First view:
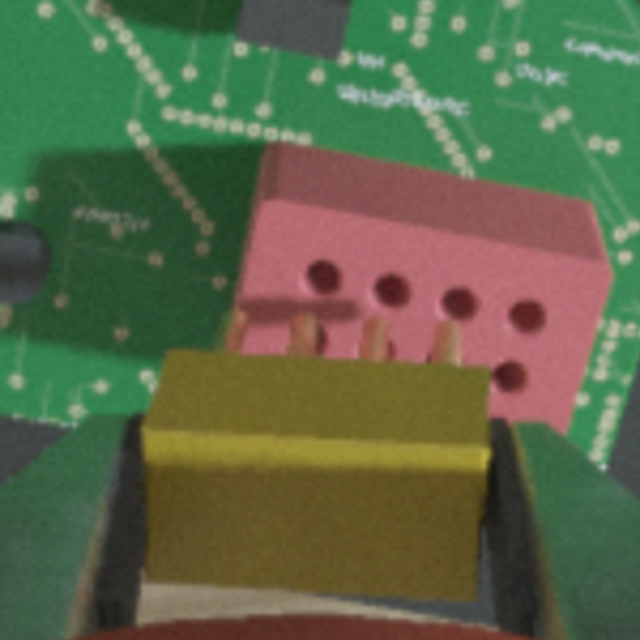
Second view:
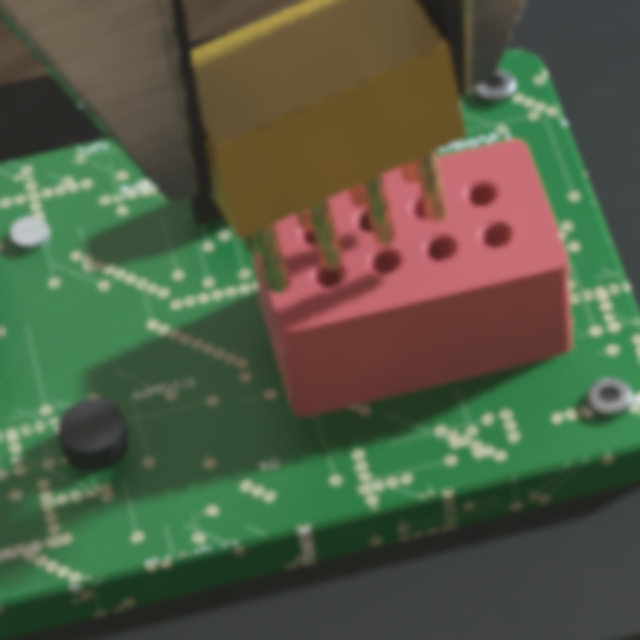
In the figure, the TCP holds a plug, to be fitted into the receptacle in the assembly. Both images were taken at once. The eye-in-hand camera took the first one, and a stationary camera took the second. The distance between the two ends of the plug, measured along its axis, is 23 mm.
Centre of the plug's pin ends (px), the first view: (340, 359)
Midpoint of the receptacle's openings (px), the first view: (415, 329)
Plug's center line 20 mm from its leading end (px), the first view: (316, 494)
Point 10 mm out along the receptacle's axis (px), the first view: (420, 391)
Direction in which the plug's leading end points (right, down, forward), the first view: [0.07, -0.50, 0.86]
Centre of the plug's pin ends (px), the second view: (346, 229)
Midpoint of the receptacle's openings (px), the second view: (405, 233)
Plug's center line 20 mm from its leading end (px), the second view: (310, 78)
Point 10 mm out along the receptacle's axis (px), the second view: (397, 158)
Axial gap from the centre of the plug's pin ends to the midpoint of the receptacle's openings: 4.1 mm
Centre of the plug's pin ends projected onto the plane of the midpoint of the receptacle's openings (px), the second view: (350, 259)
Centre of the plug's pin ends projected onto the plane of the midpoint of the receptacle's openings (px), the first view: (340, 335)
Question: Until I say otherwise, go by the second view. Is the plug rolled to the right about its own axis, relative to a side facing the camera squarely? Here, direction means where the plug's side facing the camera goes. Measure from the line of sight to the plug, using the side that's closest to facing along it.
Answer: Yes
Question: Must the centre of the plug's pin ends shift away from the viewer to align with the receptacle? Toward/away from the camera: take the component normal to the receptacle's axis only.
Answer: Yes
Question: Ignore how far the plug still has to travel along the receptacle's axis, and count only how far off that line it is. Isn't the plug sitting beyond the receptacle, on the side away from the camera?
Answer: No
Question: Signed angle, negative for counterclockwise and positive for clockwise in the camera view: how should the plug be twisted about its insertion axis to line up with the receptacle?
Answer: 11°
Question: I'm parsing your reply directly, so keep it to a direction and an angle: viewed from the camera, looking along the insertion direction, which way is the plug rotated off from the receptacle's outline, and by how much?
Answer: counterclockwise 11°
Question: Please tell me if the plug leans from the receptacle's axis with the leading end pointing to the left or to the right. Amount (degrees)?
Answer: Right, 4°
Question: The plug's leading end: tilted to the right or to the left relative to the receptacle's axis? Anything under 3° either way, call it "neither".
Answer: Right
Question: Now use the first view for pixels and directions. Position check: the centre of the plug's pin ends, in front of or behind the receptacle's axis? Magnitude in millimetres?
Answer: Behind, 0.2 mm
